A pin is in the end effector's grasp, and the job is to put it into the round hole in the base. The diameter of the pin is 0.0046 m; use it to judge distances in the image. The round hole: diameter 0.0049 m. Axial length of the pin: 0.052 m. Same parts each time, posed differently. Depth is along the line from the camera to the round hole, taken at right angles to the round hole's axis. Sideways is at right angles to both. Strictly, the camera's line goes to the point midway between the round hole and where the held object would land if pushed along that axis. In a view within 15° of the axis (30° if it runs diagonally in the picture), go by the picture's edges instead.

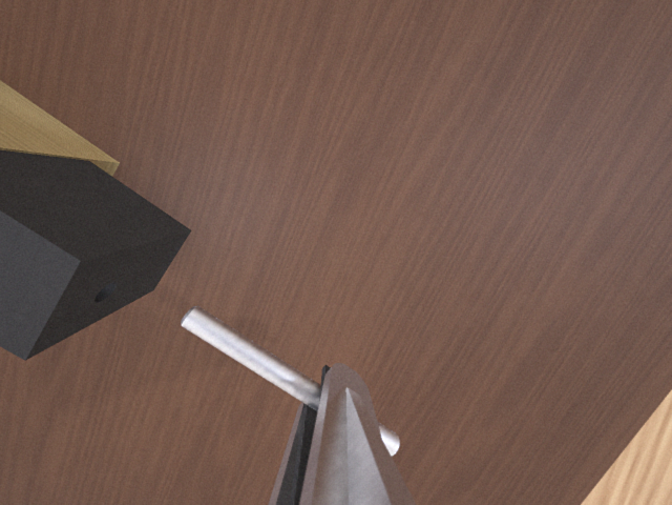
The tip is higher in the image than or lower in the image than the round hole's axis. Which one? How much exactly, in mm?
4.3 mm higher
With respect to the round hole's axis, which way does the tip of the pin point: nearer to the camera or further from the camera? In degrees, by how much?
0°

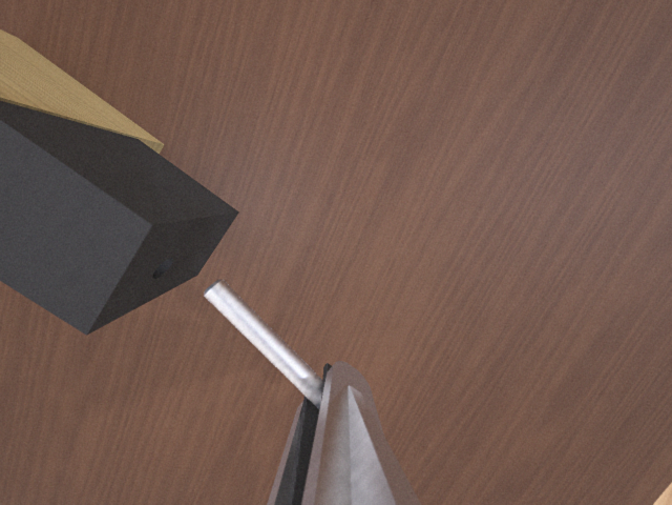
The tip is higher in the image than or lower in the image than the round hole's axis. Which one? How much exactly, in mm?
2.4 mm higher
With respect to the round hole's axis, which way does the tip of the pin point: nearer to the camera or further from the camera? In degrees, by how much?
6° nearer

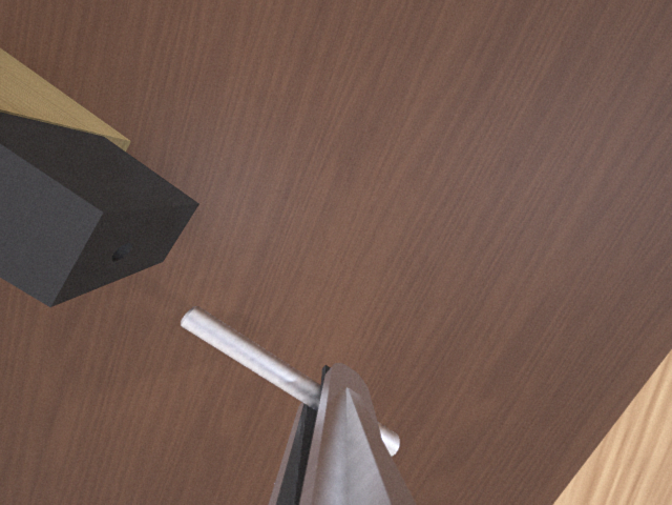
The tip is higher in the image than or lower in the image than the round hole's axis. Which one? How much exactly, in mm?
3.1 mm lower
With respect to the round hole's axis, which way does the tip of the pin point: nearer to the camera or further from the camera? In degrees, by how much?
0°

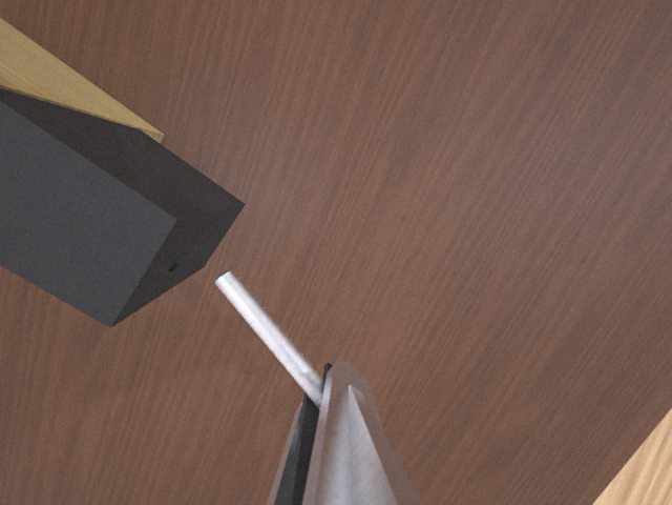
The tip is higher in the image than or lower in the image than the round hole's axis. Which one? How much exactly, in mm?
2.4 mm higher
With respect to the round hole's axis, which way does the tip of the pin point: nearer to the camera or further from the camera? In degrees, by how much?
5° further

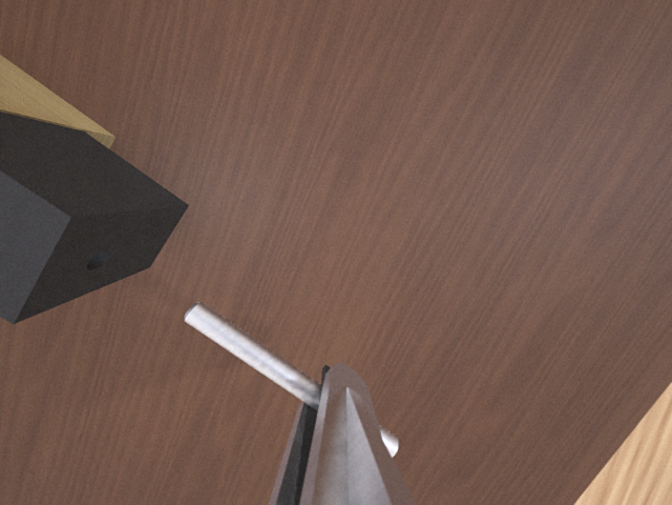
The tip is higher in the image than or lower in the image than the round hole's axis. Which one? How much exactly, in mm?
1.4 mm higher
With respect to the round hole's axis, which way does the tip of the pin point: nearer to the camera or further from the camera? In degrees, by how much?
1° further

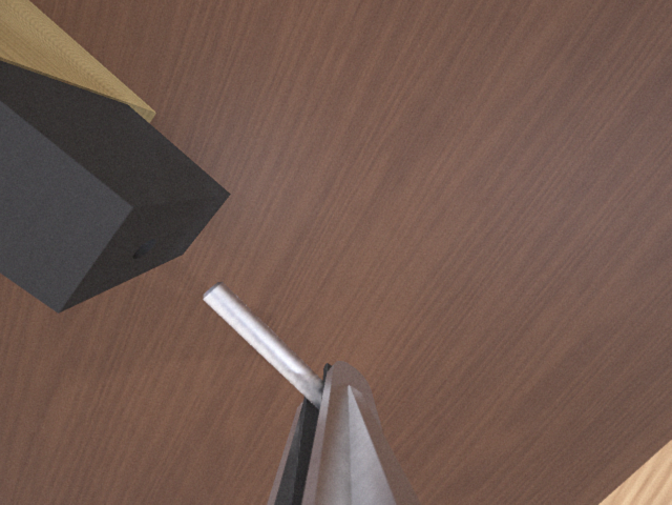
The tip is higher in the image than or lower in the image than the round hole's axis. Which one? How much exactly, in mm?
1.6 mm higher
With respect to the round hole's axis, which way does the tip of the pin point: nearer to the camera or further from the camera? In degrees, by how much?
4° nearer

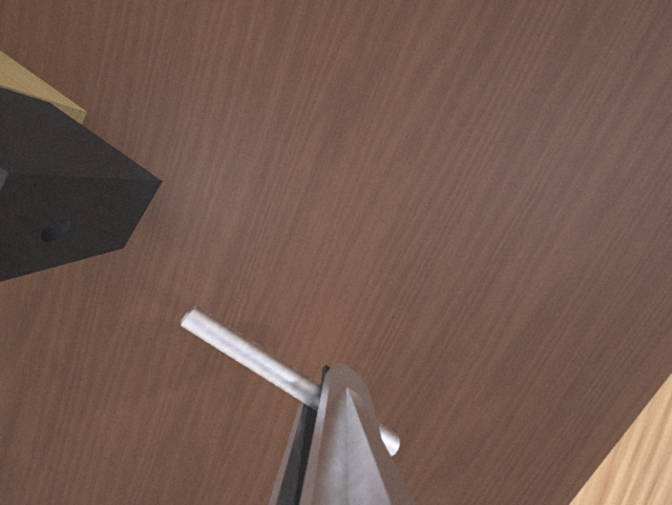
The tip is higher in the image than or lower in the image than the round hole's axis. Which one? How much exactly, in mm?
0.0 mm
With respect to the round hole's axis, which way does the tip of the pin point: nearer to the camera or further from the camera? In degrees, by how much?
0°

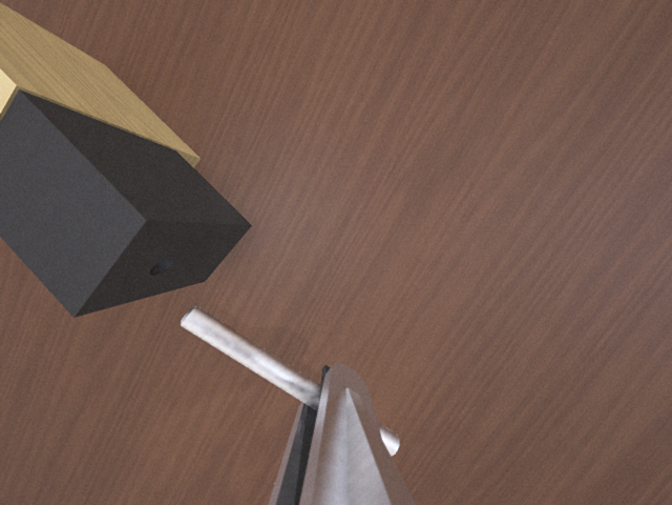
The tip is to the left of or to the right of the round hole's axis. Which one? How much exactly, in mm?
2.6 mm left
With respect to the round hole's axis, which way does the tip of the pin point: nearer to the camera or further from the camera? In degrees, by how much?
7° nearer
